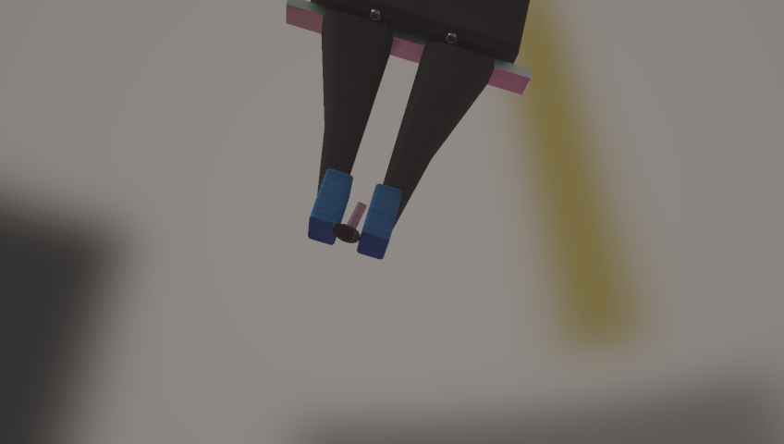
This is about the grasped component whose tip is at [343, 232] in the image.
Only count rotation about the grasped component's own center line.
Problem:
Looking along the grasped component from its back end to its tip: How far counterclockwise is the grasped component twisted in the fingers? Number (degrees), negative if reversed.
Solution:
+9.5
